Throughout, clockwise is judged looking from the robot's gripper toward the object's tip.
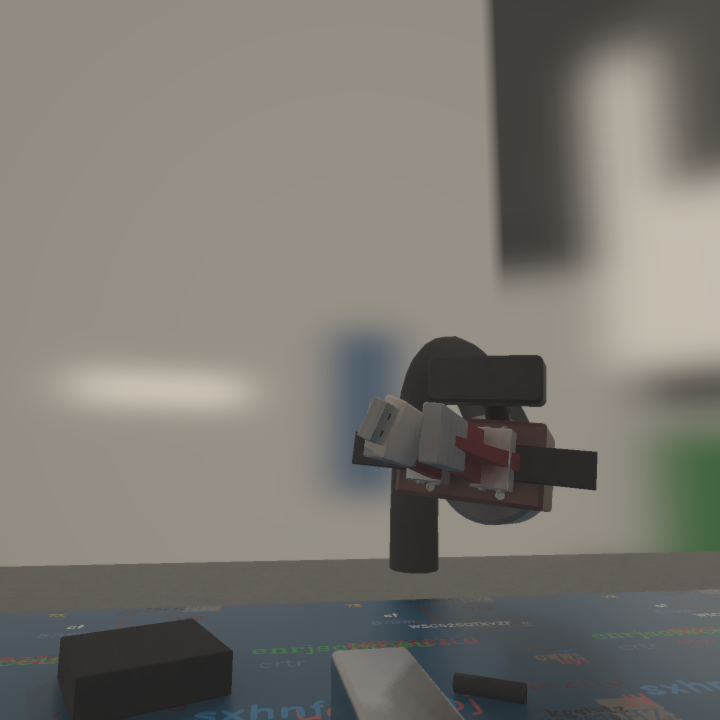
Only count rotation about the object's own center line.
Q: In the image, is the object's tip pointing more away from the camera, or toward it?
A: toward

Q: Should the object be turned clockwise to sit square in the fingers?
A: yes

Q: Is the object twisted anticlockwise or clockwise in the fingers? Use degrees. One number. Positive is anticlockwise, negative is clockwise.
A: 19
